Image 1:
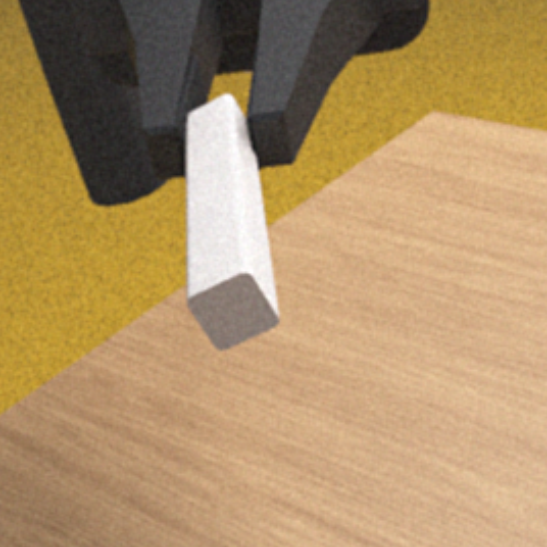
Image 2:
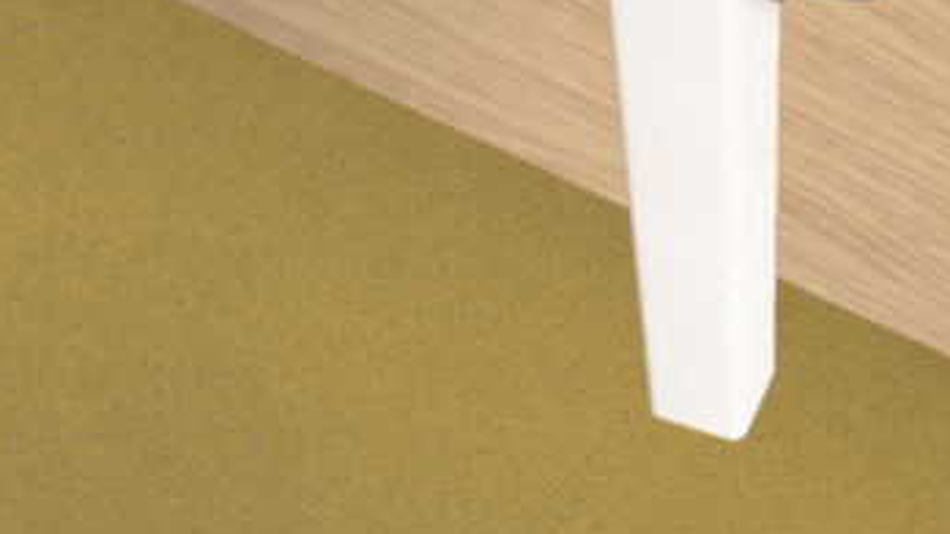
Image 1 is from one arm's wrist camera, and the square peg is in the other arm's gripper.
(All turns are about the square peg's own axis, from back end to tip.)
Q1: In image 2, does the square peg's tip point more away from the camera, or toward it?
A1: Away
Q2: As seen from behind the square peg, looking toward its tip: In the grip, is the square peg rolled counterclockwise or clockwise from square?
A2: Clockwise
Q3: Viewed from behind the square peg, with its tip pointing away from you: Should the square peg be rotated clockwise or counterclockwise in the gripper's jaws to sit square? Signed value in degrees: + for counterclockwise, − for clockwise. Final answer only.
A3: 19
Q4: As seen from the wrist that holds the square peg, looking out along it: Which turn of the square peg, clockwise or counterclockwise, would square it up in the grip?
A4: Counterclockwise
